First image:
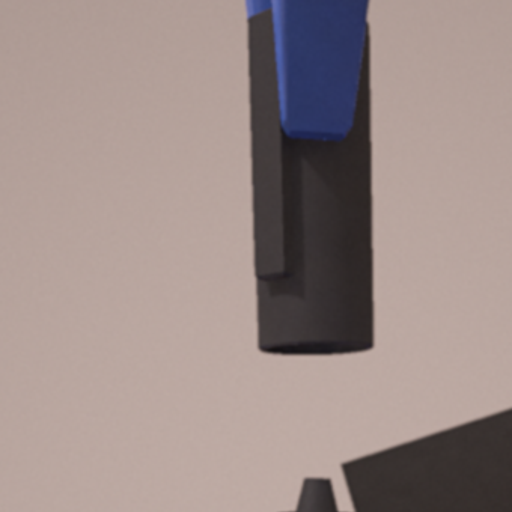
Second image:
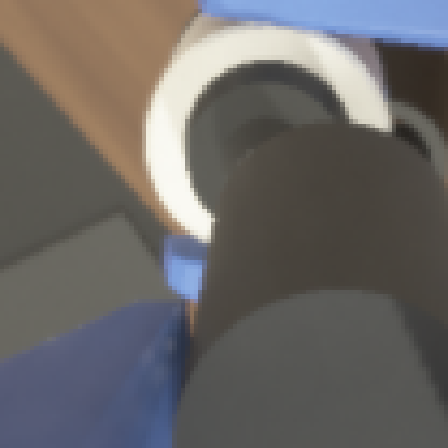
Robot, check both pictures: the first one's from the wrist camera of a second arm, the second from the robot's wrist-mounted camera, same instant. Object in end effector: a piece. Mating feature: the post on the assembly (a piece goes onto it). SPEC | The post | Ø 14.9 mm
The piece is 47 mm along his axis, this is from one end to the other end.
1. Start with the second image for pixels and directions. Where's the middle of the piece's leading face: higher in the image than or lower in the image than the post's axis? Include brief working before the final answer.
Leading end at (335,241), post at (264,174)
Gap along the axis ≈ 20.3 mm
Pushed straight on, it lands at (334,188)
Its miss has a component of 14.4 px toward the bottom of the picture
Scale that way ≈ 11.98 px/mm
Offset = 14.4 / 11.98 = 1.2 mm
So: Lower
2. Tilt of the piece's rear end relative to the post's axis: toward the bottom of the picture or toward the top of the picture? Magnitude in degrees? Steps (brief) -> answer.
Leading end at (335,241)
30 mm back along its center line: (338,358)
If it were straight, that would be at (337,344)
The difference has a component of 14.6 px toward the bottom of the picture
At about 15.7 px/mm, that's 14.6 / 15.7 = 0.9 mm
Its rear end leans asin(0.9 / 30) = 2° that way, so its leading end points toward the top of the picture
So: Down, 2 degrees
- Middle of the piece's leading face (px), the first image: (316,349)
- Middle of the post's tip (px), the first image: (317,478)
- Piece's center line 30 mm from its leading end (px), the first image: (312,151)
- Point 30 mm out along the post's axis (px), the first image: (319,293)
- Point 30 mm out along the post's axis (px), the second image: (252,253)
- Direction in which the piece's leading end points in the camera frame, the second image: [0.00, -0.25, 0.97]
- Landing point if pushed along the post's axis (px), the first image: (315,479)
